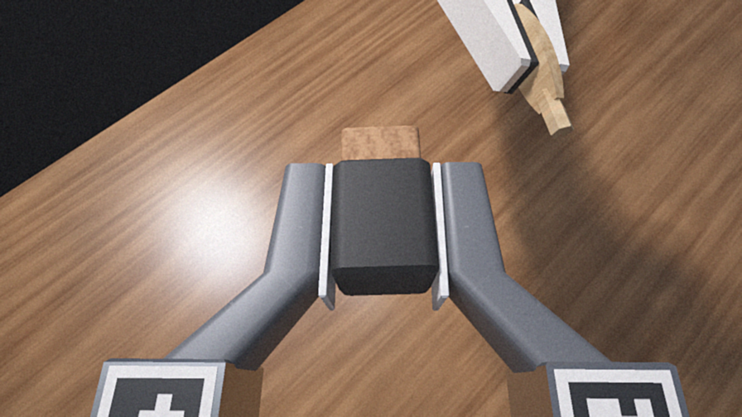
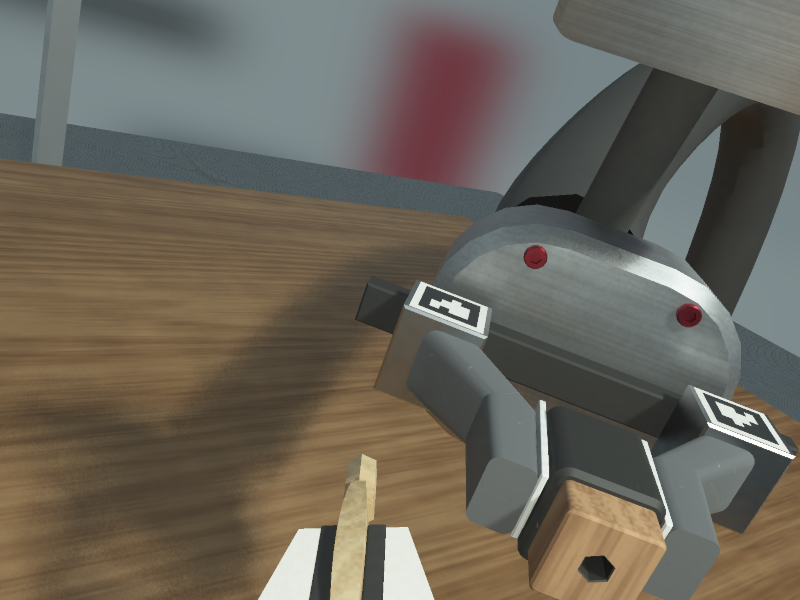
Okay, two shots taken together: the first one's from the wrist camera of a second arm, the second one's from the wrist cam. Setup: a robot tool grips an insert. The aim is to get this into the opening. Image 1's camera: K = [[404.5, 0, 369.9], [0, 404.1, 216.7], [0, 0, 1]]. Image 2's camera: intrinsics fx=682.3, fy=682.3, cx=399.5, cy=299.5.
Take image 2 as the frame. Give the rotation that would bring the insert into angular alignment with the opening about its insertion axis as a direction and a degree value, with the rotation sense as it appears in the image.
clockwise 20.4 deg
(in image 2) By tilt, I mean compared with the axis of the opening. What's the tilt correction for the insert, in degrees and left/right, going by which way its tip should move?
7.8° right
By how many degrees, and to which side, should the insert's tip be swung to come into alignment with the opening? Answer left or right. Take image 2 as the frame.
7.8 degrees, right
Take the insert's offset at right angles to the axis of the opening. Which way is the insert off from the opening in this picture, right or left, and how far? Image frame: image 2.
Left, 32.3 mm
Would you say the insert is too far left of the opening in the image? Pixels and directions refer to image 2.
Yes
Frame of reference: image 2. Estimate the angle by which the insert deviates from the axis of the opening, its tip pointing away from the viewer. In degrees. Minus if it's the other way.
-2.9
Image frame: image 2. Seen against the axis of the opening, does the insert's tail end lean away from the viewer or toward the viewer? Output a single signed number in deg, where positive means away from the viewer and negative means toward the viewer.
2.9
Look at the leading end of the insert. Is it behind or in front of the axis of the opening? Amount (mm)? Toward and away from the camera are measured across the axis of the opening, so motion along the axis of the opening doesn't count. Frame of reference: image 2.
in front, 13.1 mm
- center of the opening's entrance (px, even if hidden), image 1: (380, 147)
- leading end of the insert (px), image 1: (562, 132)
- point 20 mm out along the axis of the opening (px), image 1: (377, 68)
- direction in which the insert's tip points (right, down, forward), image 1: [0.17, 0.91, -0.39]
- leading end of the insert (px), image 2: (362, 466)
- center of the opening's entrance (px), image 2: (596, 569)
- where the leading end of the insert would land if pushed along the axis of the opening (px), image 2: (363, 464)
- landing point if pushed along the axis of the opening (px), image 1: (563, 134)
